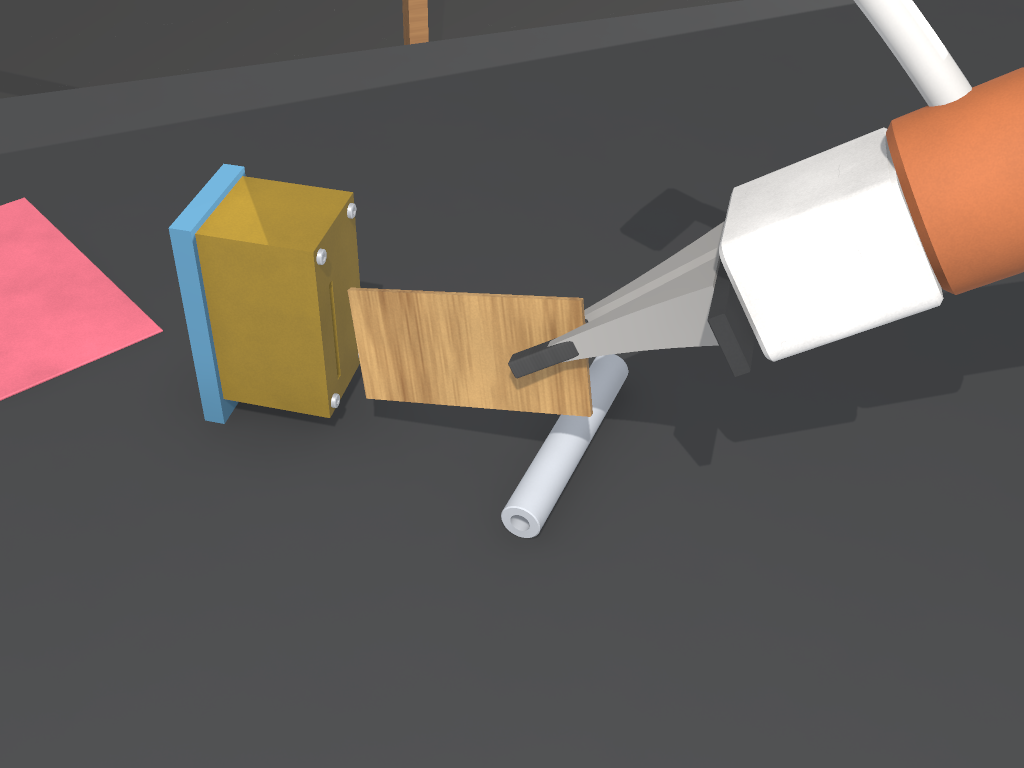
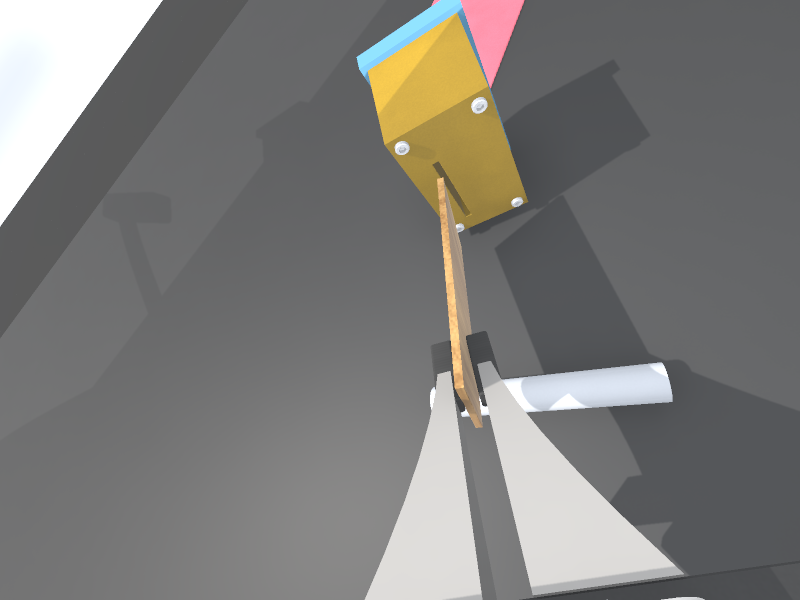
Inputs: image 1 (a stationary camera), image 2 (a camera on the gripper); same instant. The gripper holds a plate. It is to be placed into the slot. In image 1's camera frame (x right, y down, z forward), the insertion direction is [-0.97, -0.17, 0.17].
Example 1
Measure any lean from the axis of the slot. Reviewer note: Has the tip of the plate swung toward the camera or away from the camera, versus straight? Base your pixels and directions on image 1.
The tip has swung 12° away from the camera.

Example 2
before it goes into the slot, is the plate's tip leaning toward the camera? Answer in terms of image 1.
no

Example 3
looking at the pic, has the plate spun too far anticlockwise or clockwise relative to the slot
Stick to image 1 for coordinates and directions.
clockwise

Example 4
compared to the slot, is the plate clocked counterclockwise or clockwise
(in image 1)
clockwise

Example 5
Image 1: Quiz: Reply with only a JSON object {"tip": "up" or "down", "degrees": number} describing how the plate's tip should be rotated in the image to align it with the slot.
{"tip": "up", "degrees": 5}

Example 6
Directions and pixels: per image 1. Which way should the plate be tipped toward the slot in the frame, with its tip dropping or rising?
rising

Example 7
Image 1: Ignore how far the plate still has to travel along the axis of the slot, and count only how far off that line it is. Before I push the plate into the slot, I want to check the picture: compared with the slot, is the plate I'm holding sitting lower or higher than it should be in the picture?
lower

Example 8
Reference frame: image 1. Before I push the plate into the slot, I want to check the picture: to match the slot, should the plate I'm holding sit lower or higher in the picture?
higher

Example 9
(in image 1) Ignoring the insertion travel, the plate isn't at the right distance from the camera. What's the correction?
Move it farther from the camera.
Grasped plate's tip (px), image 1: (358, 344)
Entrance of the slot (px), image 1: (335, 331)
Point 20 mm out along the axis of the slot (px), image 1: (380, 339)
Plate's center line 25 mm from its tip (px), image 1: (412, 347)
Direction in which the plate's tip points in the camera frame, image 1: [-0.93, -0.07, 0.37]
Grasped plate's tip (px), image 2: (450, 215)
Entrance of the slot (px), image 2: (453, 192)
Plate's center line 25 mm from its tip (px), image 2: (454, 253)
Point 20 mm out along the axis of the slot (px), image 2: (463, 223)
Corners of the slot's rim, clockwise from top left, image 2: (432, 164), (438, 161), (471, 214), (466, 216)
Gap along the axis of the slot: 12 mm
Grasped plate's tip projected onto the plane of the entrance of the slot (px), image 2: (444, 196)
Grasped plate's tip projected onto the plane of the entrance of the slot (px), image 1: (330, 339)

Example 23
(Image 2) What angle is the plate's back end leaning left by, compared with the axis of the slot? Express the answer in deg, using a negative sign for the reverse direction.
7

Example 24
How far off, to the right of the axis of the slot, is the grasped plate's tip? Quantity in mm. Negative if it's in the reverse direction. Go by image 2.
-5
